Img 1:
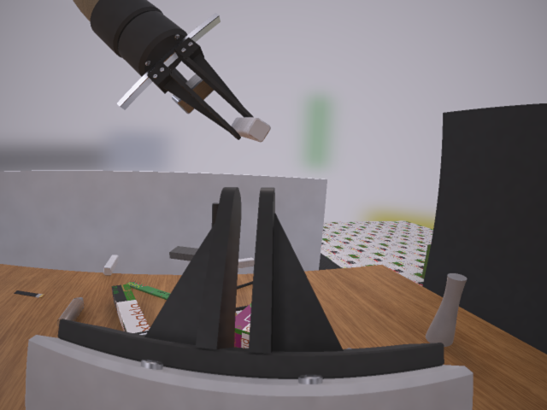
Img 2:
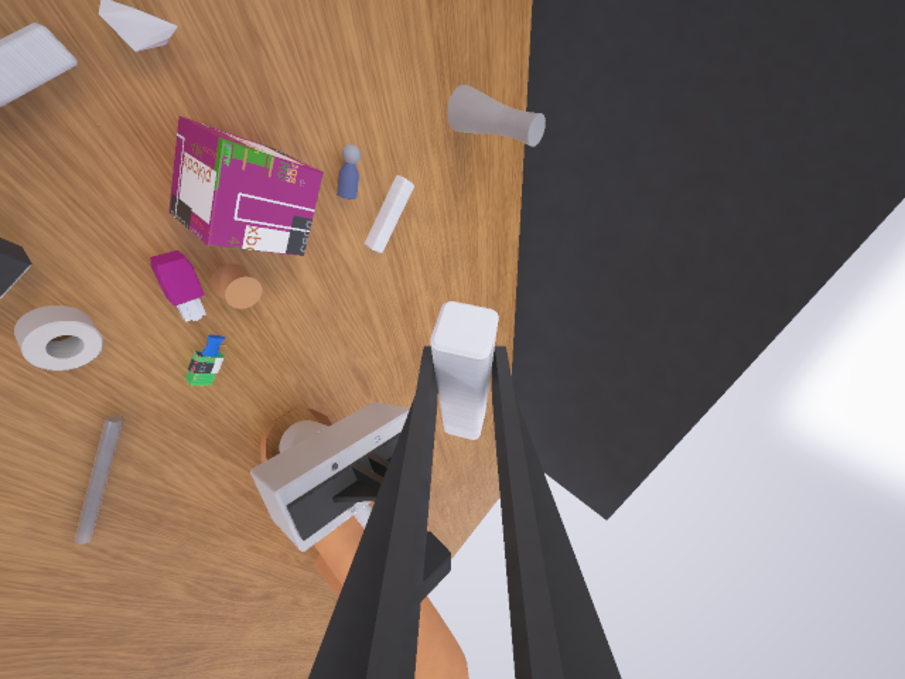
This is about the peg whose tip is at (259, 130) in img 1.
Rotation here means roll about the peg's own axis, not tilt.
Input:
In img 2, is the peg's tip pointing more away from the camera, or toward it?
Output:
away
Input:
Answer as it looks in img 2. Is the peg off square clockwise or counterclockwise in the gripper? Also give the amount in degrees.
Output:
14 degrees clockwise
